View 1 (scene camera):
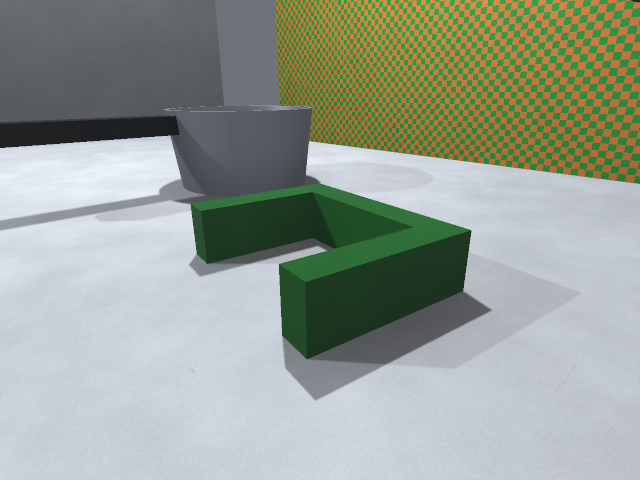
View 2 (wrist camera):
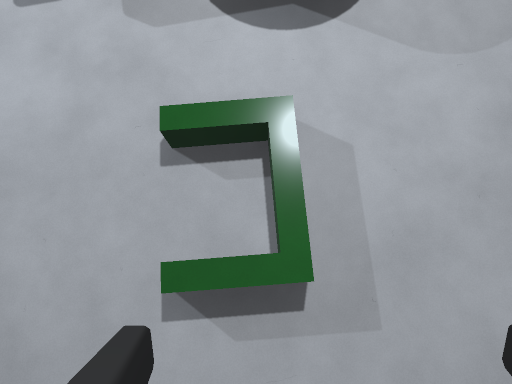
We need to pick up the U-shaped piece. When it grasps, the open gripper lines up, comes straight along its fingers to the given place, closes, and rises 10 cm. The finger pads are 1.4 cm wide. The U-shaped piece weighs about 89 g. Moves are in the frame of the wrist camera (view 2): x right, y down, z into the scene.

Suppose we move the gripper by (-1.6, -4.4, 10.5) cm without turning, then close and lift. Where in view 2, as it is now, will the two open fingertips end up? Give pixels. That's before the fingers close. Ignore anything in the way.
(179, 187) and (343, 184)

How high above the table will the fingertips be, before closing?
1.9 cm

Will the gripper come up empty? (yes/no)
no
